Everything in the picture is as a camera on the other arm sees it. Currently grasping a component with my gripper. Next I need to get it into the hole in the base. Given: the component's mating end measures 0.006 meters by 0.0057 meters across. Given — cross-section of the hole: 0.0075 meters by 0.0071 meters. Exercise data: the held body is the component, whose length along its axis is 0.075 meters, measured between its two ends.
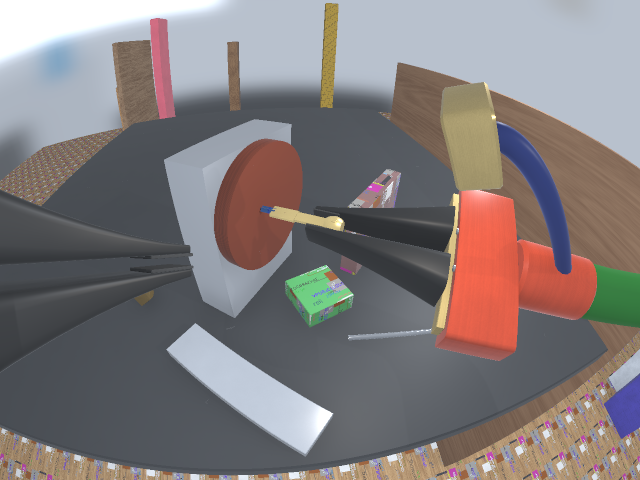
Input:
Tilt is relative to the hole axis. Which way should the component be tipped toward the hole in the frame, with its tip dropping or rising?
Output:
rising
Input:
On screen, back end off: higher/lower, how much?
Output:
Higher, 4°
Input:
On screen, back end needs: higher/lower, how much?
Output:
Lower, 4°
